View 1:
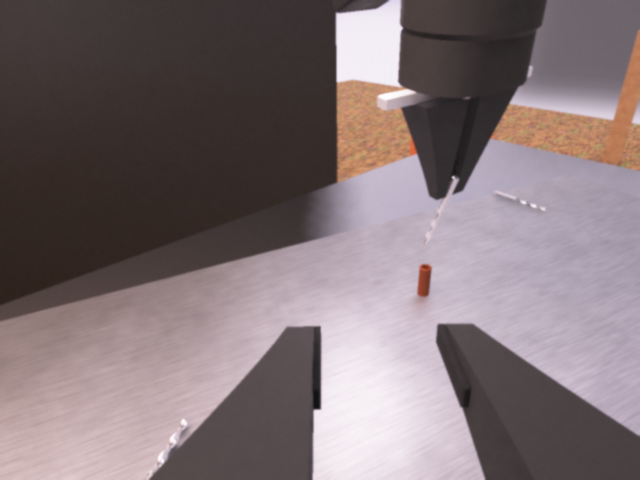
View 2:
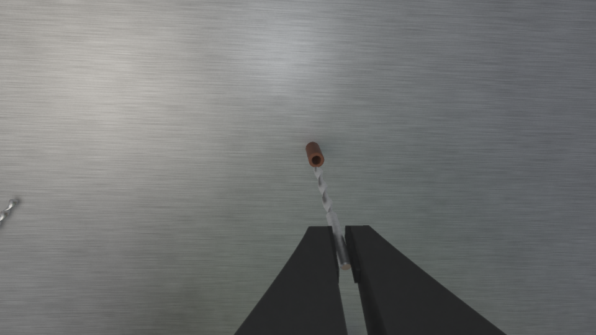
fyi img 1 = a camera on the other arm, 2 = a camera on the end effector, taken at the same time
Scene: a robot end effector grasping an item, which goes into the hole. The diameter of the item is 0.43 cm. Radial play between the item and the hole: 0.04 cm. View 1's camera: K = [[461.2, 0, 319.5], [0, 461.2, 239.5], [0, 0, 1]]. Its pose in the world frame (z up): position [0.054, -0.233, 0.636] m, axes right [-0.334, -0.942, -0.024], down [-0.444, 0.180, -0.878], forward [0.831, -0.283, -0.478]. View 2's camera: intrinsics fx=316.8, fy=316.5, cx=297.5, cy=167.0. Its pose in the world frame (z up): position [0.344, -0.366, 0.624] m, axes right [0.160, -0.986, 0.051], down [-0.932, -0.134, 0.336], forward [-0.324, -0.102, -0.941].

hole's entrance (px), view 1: (425, 266)
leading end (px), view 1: (424, 244)
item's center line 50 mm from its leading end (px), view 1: (452, 186)
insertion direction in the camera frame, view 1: [0.02, 0.88, 0.48]
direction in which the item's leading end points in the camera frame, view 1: [-0.19, 0.73, 0.66]
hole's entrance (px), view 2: (316, 160)
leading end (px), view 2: (317, 168)
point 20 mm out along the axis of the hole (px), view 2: (320, 173)
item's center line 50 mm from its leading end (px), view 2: (341, 251)
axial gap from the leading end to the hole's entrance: 1.8 cm
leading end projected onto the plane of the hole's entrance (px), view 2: (314, 157)
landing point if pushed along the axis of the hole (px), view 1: (422, 266)
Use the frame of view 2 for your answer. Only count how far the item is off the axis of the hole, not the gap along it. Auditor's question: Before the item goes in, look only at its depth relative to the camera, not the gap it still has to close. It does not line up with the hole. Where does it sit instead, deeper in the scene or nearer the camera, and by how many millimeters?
Nearer the camera, 2 mm
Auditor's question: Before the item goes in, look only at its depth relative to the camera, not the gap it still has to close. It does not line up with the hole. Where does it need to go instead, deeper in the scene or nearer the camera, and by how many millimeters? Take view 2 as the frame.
Deeper in the scene, 2 mm
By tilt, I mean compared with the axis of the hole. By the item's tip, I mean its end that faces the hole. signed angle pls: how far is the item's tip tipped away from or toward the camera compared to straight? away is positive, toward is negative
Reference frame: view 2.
-18°
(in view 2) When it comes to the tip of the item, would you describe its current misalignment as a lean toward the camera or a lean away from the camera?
Toward
